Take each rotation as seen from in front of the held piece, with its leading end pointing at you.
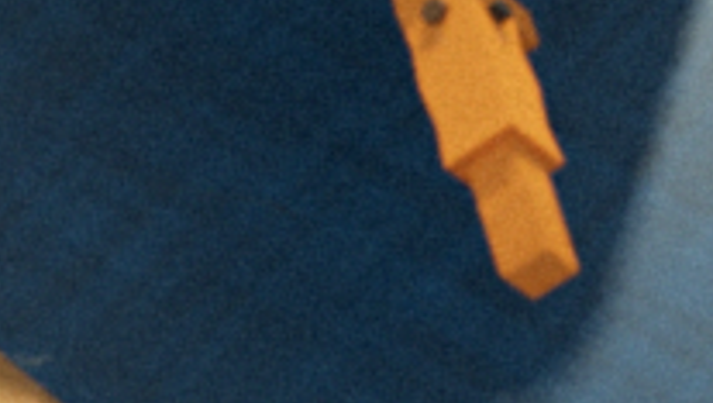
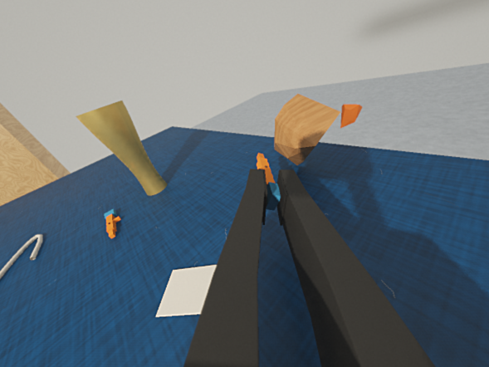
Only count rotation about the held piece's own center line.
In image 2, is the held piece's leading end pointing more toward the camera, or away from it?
Away
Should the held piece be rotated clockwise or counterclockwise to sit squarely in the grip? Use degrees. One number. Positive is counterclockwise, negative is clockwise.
-17
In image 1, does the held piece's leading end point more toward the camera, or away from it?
Toward
